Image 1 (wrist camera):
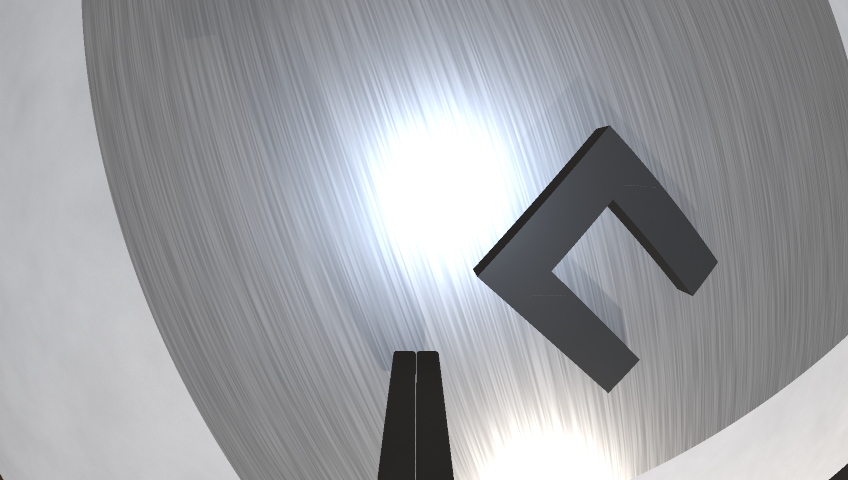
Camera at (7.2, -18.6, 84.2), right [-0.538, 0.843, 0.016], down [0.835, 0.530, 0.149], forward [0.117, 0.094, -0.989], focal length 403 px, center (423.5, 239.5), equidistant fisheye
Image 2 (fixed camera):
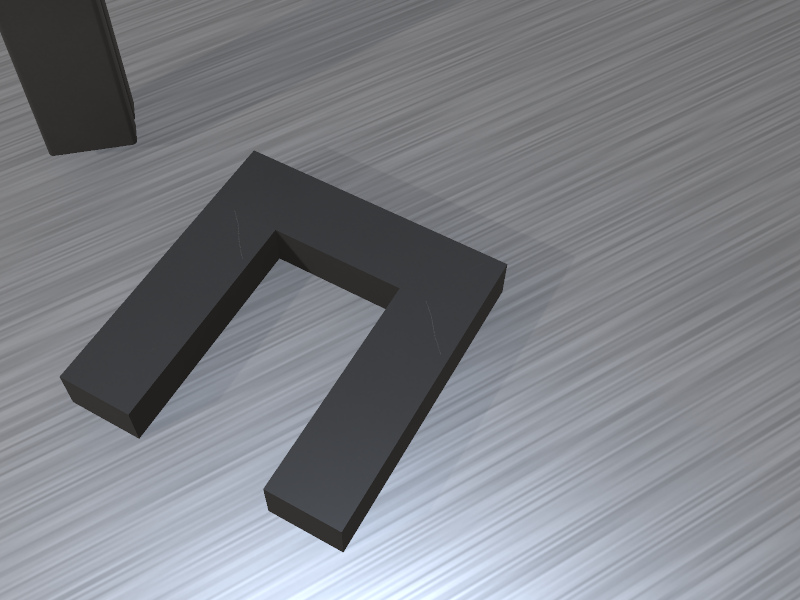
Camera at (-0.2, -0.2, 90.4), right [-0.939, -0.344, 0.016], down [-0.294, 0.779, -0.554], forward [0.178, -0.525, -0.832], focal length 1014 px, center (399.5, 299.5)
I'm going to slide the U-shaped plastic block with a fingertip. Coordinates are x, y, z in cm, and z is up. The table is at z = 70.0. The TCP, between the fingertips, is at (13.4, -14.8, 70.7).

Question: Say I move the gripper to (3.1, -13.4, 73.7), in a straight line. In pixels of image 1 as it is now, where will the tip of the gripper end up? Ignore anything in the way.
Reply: (646, 161)

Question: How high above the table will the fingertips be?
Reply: 3.7 cm

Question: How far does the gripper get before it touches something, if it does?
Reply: All the way

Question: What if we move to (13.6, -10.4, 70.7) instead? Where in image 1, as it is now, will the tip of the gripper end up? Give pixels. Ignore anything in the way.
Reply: (506, 428)
